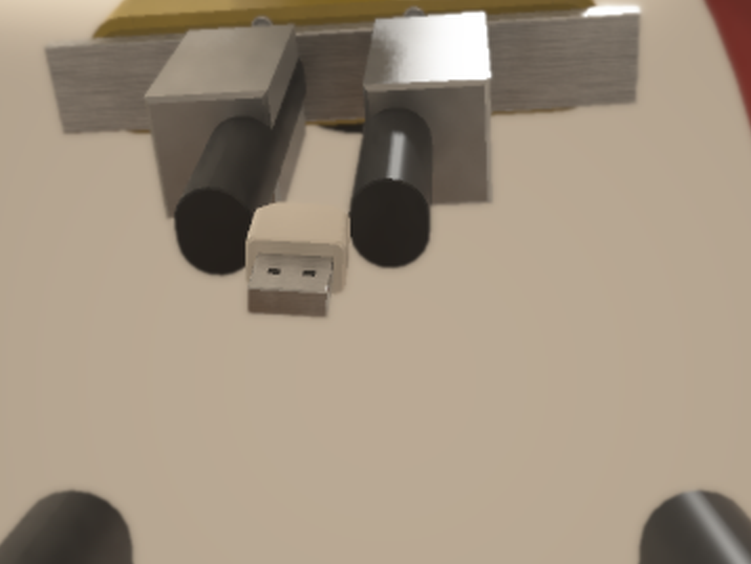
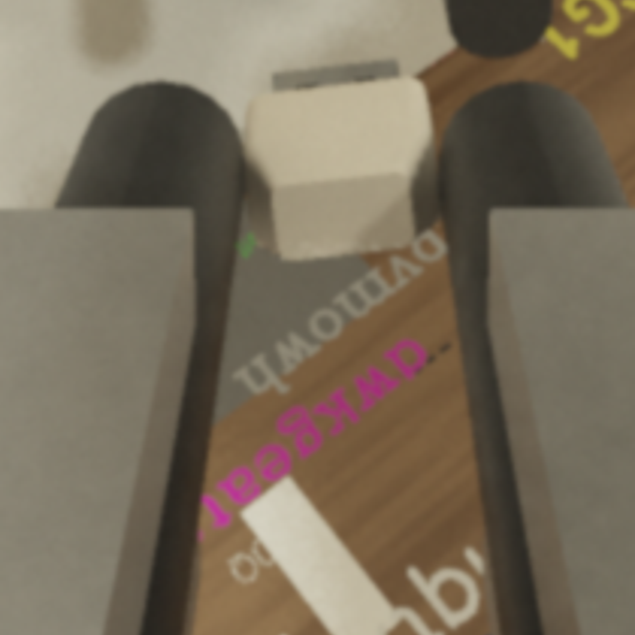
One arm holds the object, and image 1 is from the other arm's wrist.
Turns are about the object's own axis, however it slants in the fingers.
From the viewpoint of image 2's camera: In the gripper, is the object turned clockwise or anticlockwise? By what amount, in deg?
Anticlockwise, 7°
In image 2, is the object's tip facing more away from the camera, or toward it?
Away
